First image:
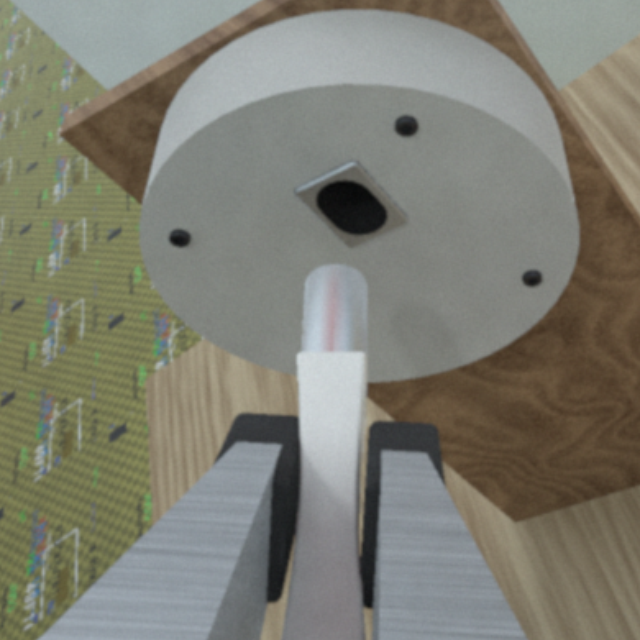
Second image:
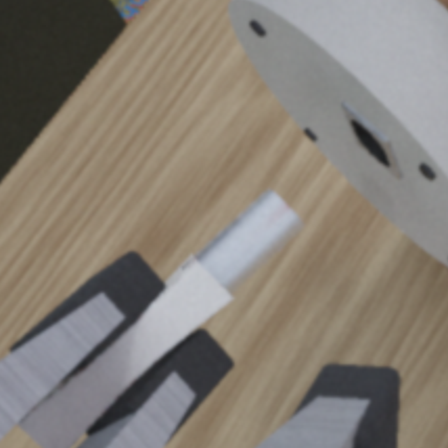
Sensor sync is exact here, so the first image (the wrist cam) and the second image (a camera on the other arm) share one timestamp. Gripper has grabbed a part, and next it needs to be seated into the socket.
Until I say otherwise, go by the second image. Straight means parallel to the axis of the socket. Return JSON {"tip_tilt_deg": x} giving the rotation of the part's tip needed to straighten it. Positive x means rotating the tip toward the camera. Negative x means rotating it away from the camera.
{"tip_tilt_deg": -3}

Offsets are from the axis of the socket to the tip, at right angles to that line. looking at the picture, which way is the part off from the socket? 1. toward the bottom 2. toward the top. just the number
2

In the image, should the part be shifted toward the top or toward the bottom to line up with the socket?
Toward the bottom

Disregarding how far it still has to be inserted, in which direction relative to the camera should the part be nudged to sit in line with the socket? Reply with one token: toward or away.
away
